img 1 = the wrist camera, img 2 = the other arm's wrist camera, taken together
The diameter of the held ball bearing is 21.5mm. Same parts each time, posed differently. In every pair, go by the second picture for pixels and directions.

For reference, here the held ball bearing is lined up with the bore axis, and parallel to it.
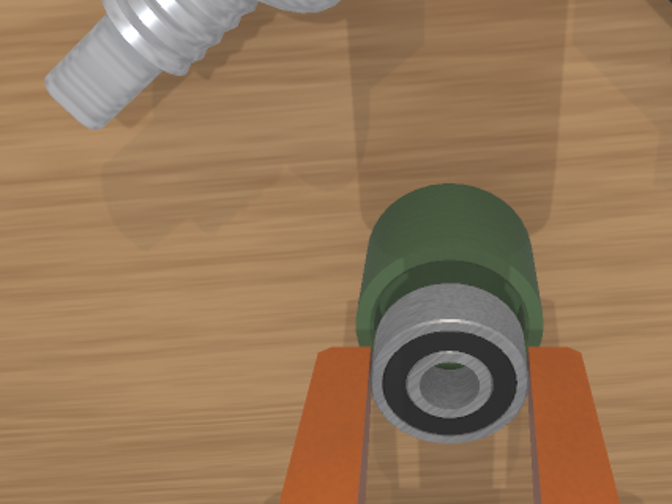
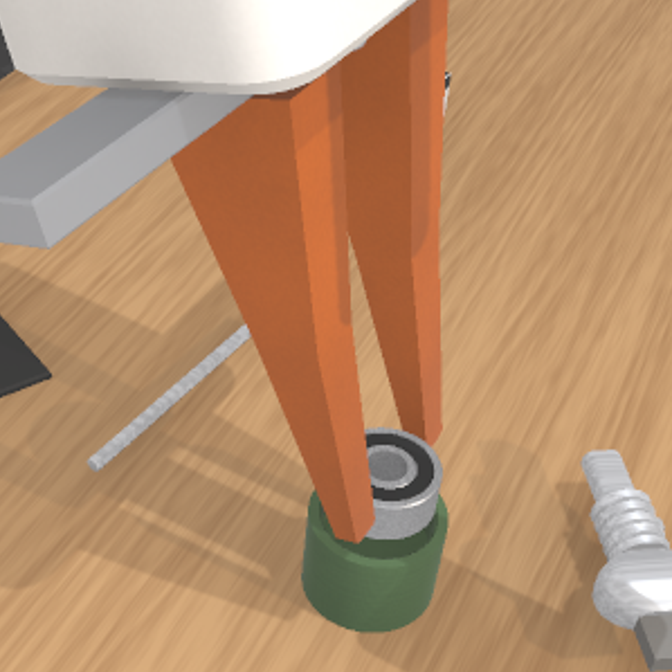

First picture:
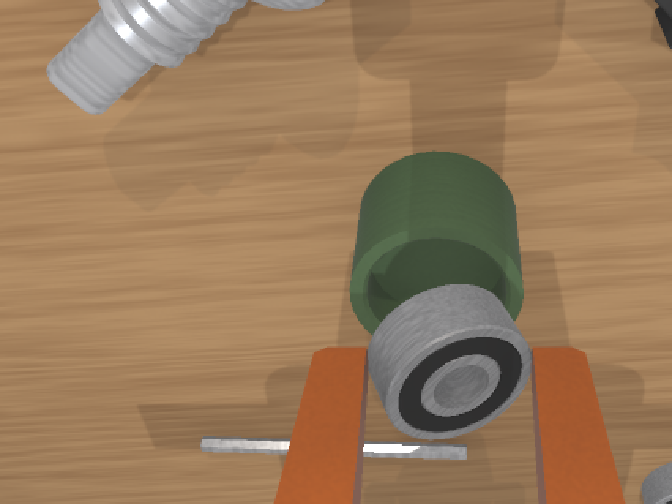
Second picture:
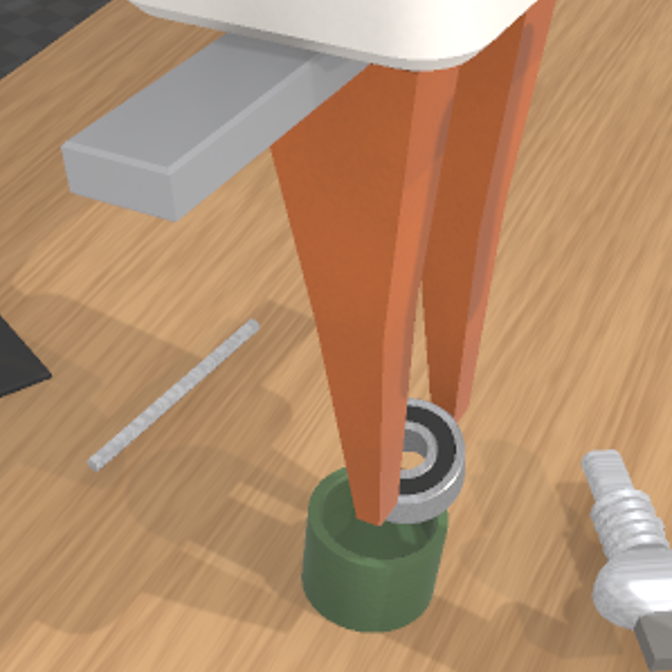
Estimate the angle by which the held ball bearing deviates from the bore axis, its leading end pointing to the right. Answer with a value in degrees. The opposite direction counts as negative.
7
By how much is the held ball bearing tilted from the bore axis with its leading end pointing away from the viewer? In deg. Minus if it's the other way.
20
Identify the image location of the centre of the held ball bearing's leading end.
(407, 470)
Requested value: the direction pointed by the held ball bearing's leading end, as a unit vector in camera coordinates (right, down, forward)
[0.05, 0.41, 0.91]
